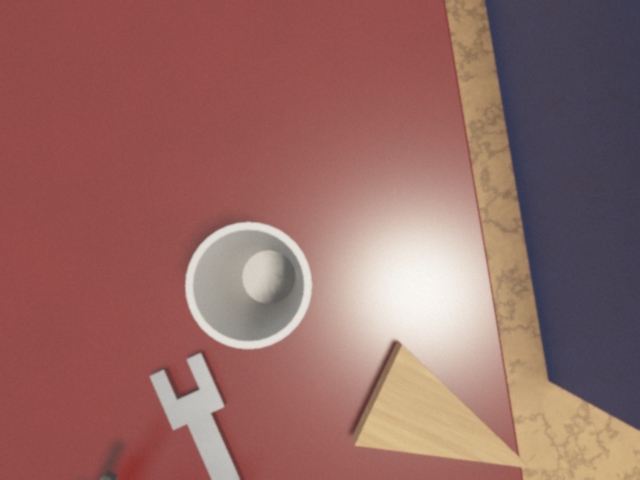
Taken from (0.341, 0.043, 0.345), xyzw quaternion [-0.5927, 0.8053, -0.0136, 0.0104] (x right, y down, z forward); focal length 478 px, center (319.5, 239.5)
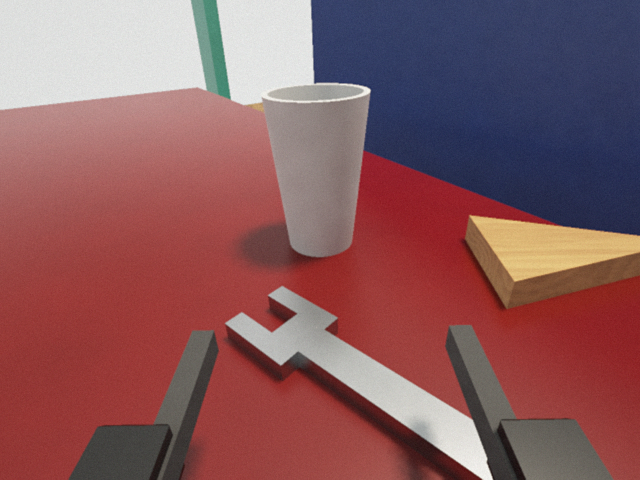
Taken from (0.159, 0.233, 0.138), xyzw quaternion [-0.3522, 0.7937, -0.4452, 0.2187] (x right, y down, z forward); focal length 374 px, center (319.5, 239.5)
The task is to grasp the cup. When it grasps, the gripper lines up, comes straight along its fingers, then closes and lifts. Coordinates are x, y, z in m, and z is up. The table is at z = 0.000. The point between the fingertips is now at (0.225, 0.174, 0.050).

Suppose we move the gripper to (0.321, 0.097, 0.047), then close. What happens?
A finger catches its edge, and pushes it aside.
